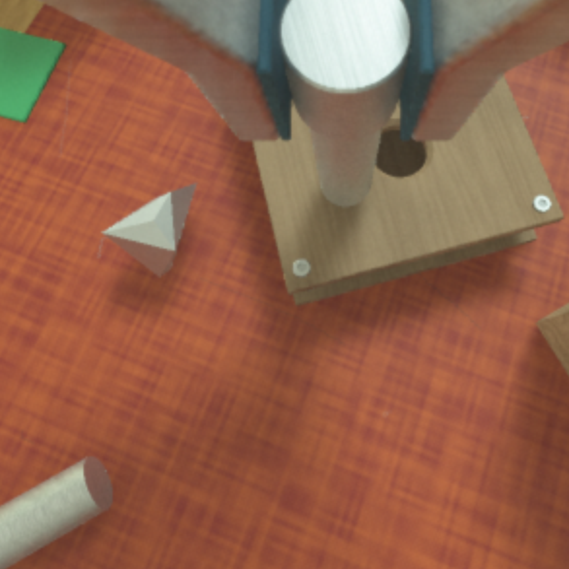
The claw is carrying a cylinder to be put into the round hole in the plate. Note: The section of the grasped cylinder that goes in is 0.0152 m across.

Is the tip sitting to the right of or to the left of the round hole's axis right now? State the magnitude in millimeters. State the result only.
15 mm left
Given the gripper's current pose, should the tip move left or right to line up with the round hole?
Right
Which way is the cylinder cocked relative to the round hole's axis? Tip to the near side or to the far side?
Far side
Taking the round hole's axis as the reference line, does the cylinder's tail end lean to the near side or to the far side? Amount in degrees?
6° to the near side
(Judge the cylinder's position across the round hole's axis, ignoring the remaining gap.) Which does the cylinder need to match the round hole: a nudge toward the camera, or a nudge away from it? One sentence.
It needs a nudge away from the camera.
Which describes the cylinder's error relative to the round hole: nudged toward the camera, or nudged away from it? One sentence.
It's nudged toward the camera.
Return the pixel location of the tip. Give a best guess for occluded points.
(345, 181)
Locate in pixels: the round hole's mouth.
(399, 148)
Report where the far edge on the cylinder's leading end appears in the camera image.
(349, 156)
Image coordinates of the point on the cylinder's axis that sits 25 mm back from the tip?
(345, 156)
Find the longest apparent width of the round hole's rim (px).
58
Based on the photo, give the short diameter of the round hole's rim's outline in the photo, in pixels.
52
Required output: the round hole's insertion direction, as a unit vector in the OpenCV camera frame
[0.00, 0.34, 0.94]
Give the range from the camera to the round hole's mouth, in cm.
16.9 cm
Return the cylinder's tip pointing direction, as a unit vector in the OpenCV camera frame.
[0.00, 0.24, 0.97]
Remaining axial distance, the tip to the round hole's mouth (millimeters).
4 mm
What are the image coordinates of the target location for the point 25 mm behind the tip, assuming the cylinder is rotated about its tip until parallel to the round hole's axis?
(345, 146)
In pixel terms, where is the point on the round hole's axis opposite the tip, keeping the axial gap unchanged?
(400, 143)
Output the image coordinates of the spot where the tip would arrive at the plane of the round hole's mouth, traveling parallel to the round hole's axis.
(345, 185)
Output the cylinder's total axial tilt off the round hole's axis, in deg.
6
